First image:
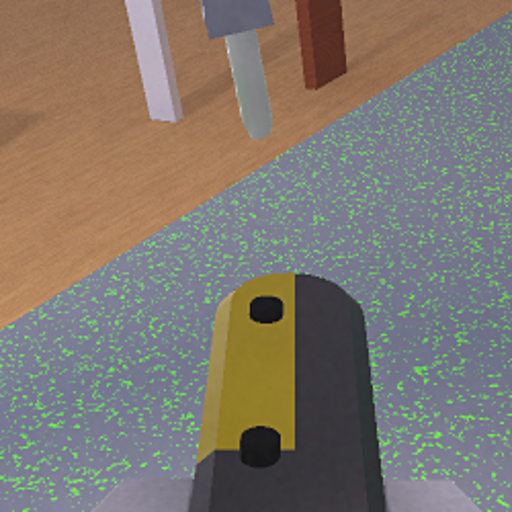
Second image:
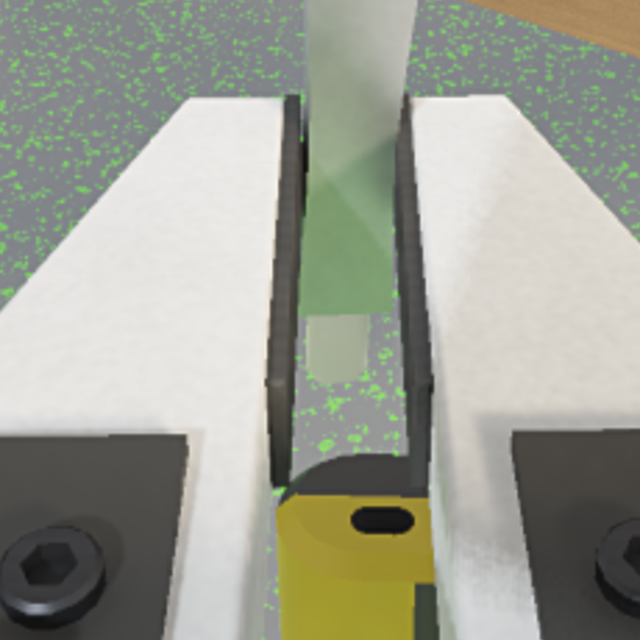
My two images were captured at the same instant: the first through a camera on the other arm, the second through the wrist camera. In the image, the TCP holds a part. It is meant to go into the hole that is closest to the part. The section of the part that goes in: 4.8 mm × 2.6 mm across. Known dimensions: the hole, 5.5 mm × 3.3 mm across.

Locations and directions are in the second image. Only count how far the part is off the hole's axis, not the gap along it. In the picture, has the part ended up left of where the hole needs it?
Yes
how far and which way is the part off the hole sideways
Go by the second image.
3.8 mm left
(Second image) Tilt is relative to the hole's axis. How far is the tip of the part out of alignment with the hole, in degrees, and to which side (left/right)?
2.8 degrees, left
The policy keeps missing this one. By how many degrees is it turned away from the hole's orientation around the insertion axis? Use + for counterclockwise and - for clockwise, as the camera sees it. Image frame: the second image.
8.5°
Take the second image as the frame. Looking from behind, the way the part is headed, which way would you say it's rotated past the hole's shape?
Counterclockwise.
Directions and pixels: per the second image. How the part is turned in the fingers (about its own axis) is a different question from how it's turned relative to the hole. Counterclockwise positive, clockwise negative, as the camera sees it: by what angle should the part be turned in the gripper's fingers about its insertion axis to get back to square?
-5.4°
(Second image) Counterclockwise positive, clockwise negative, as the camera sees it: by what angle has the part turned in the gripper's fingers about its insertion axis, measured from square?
5.4°
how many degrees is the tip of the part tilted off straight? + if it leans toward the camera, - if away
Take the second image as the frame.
-10.4°
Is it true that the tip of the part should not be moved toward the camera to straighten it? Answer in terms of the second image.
No
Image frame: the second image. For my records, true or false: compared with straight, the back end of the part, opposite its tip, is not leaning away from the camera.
True
